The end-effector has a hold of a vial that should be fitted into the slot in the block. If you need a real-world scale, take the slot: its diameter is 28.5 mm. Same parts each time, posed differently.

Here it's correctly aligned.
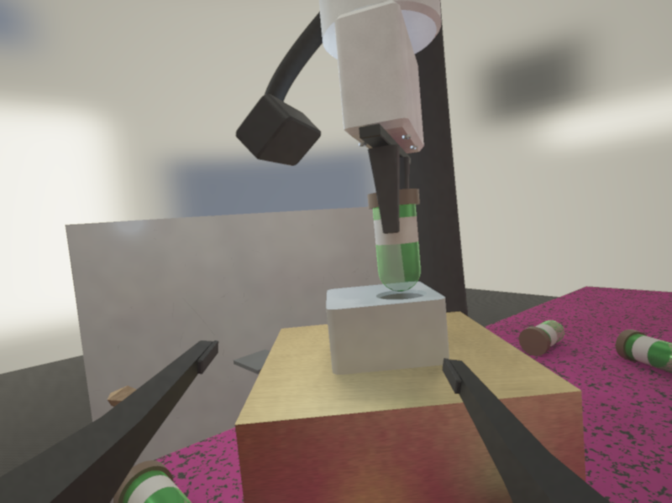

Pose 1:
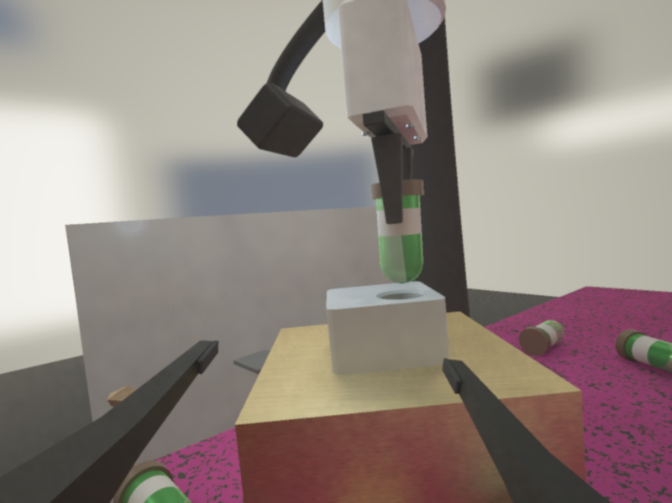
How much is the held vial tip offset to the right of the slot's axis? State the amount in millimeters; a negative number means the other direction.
+1.5
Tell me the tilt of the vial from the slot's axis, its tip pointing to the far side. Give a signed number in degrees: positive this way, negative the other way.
+1
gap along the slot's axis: 7.7 mm

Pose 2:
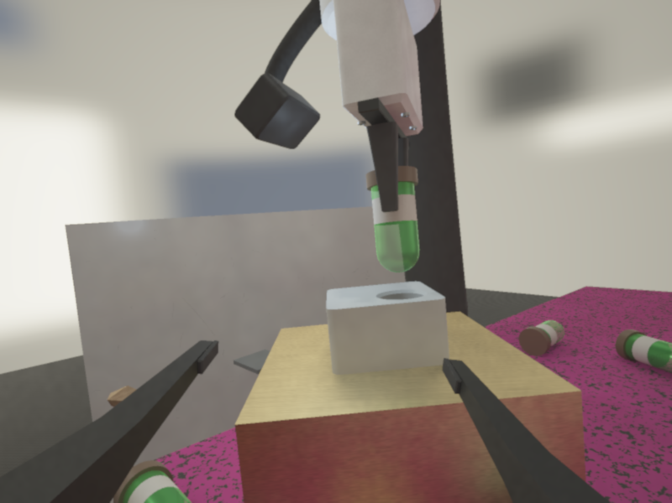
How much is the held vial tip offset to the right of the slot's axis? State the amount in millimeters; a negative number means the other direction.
+0.2
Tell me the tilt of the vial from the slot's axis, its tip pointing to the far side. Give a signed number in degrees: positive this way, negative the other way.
-5
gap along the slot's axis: 15.1 mm

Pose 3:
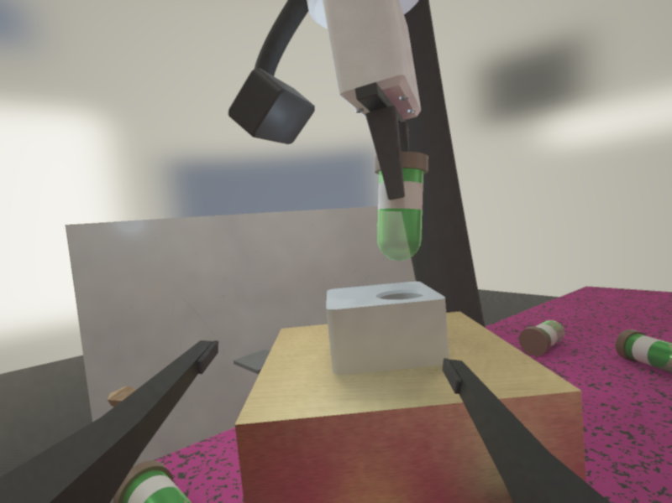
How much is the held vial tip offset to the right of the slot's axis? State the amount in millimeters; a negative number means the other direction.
+0.1
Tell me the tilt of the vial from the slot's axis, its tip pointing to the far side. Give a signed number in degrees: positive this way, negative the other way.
-3
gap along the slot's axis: 23.0 mm

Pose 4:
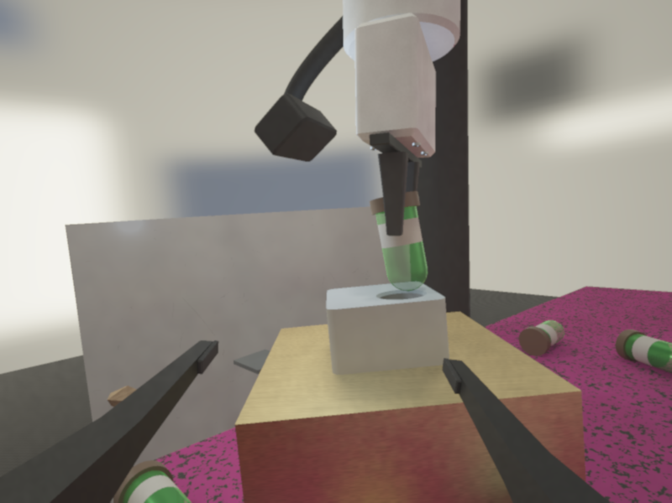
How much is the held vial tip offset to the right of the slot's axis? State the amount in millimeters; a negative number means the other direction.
+6.2
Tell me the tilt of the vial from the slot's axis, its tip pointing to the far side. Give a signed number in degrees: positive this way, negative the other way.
-1
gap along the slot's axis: 0.4 mm

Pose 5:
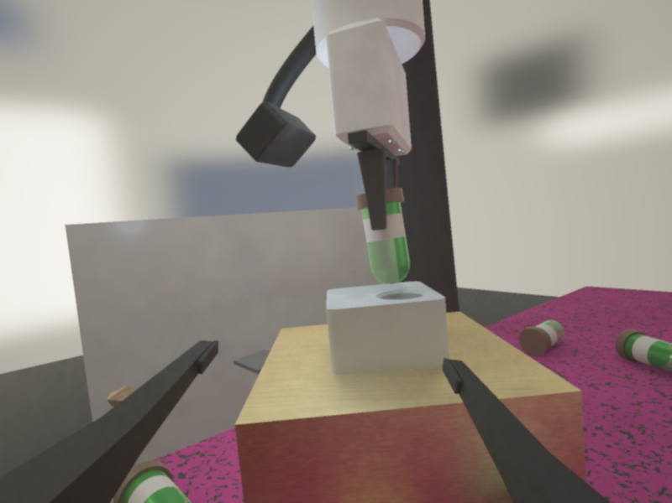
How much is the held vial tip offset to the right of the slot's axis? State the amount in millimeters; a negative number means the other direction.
-4.7
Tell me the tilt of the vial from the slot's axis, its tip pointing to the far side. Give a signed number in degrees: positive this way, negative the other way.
-1
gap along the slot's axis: 4.6 mm

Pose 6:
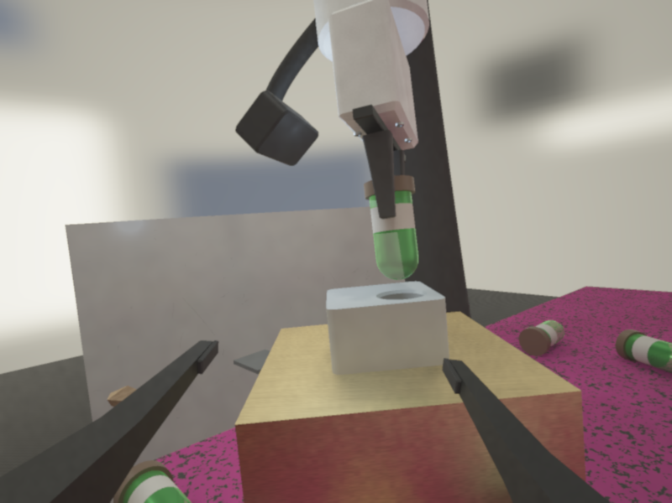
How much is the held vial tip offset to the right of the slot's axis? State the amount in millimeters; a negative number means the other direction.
-0.3
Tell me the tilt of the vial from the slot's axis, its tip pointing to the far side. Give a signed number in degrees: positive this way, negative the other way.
-5
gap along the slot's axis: 10.0 mm
